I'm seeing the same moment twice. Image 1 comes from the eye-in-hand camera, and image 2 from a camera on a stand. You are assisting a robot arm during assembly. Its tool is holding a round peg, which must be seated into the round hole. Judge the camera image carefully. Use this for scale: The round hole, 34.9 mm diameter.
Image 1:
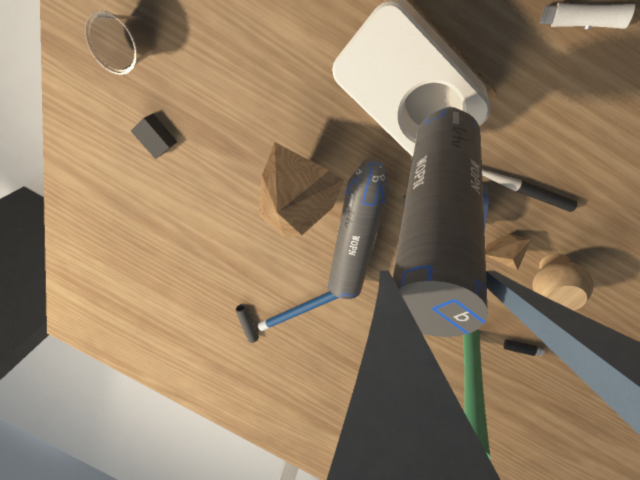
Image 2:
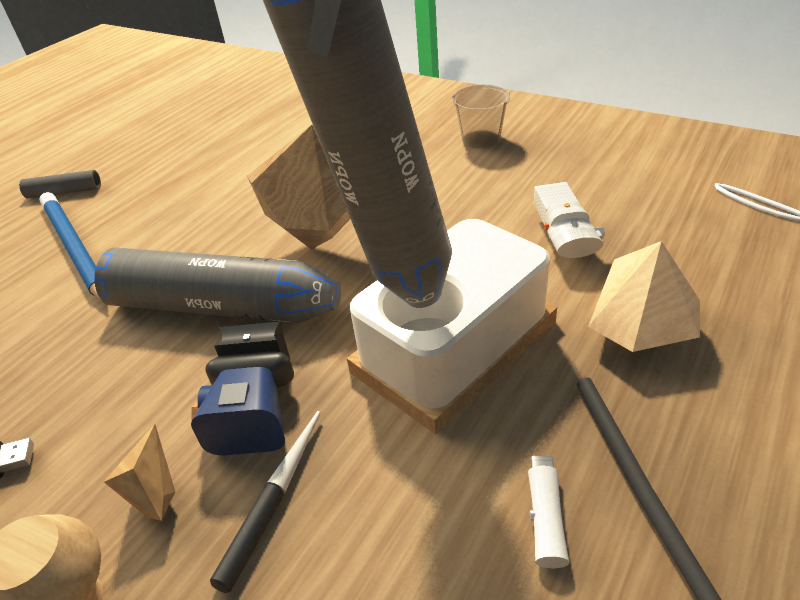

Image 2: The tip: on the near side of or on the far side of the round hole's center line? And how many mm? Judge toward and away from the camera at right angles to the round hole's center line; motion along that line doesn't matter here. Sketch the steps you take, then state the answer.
Image 2: tip at (424, 295), round hole at (422, 298)
Image 1: tip at (448, 119), round hole at (431, 114)
Let g be the gap along the axis, d the offset away from image 2's camera, and s the offset to the right in image 2
s ≈ 0.7 mm
In image 2 it looks 1.4 mm out along the axis: 0.75 g + 0.67 d = 1.4
In image 1 it looks 9.9 mm across the axis (right is positive): -1.0 d - 0.09 s = 9.9
Solving: g = 10.8 mm, d = -10.0 mm
Answer: 10.0 mm to the near side
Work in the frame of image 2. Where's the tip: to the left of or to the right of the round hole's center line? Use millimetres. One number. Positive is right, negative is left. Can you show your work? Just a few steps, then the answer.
Tip at (424, 295), round hole at (422, 298)
Gap along the axis ≈ 10.8 mm
Pushed straight in, it lands at (425, 314)
Its miss has a component of 1.7 px right
Scale that way ≈ 2.38 px/mm
Offset = 1.7 / 2.38 = 0.7 mm
Answer: 0.7
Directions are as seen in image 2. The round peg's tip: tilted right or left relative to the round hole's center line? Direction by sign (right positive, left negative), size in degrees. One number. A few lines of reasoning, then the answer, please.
Tip at (424, 295)
50 mm back along its center line: (388, 192)
If it were straight, that would be at (415, 188)
The difference has a component of 26.7 px left
At about 2.84 px/mm, that's 26.7 / 2.84 = 9.4 mm
Its tail end leans asin(9.4 / 50) = 11° that way, so its tip points right
Answer: 11
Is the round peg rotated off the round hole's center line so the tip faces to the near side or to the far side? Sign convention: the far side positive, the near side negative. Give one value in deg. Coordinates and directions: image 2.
-1
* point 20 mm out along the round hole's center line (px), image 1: (429, 126)
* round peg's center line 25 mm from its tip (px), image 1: (447, 143)
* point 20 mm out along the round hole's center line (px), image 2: (419, 262)
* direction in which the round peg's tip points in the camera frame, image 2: [0.27, 0.72, 0.64]
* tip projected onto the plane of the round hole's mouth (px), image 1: (449, 113)
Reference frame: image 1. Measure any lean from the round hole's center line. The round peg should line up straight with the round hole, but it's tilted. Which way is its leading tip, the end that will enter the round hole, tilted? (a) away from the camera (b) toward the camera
b
